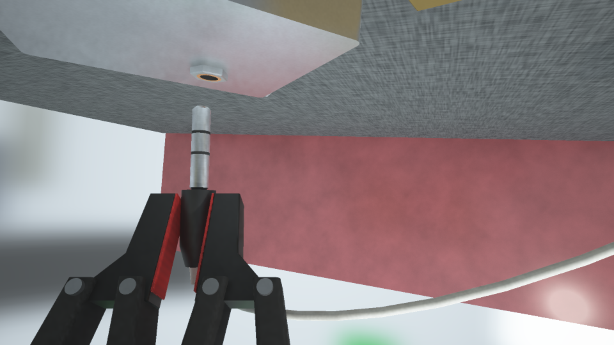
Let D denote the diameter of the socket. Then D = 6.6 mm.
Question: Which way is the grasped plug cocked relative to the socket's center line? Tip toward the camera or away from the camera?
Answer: away
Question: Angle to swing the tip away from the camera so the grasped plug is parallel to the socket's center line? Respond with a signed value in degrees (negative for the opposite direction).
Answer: -6
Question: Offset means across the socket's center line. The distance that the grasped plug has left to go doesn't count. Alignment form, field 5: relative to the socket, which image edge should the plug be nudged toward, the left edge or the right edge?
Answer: Right edge
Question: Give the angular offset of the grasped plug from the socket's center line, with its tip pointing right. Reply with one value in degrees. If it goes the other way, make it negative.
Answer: -2
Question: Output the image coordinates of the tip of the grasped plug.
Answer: [201, 107]
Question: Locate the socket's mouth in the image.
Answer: [209, 77]
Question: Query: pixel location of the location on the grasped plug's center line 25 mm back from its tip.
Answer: [199, 176]
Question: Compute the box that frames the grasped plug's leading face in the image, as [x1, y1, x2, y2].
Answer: [195, 105, 208, 109]
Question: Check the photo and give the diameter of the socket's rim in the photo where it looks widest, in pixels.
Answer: 18 px
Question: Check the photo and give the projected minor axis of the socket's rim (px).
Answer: 5 px
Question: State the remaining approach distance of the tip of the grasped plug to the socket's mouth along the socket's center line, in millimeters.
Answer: 12.3 mm
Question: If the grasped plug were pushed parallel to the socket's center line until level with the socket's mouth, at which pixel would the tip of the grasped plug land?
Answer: [204, 73]
